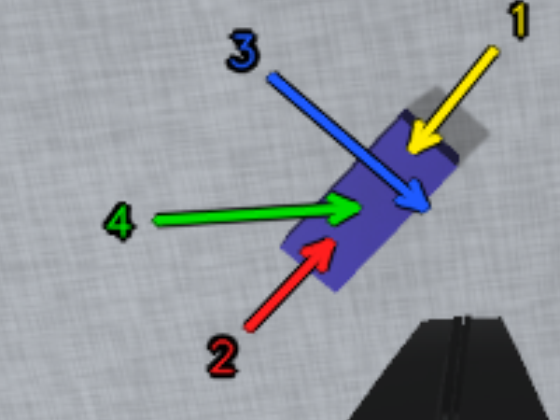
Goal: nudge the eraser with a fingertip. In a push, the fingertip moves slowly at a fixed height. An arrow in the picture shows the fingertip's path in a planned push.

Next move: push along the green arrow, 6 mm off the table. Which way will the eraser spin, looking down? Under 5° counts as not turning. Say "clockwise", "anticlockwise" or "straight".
anticlockwise
